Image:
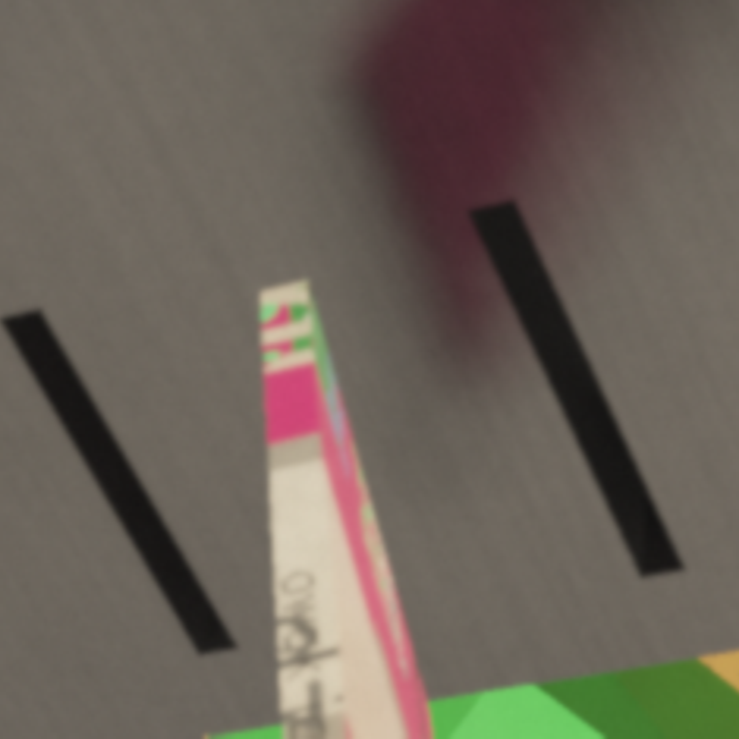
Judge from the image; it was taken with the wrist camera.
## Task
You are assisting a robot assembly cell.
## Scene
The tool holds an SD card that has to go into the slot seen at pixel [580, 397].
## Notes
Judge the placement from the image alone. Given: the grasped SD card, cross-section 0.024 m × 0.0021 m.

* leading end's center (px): [348, 508]
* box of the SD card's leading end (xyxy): [260, 278, 429, 720]
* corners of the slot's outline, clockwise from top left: [466, 210], [515, 198], [686, 570], [640, 578]
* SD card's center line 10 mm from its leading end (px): [362, 648]
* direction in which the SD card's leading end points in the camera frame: [-0.08, -0.35, 0.93]
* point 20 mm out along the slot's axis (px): [539, 727]
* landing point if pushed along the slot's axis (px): [380, 365]
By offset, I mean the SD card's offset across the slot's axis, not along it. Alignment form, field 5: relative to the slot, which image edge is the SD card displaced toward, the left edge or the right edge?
Left edge
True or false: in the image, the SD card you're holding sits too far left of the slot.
True
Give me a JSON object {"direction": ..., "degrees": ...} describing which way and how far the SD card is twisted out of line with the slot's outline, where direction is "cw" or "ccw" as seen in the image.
{"direction": "cw", "degrees": 9}
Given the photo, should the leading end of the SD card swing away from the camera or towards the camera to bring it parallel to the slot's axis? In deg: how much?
towards, 12 deg
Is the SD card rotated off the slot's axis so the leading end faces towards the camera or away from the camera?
away
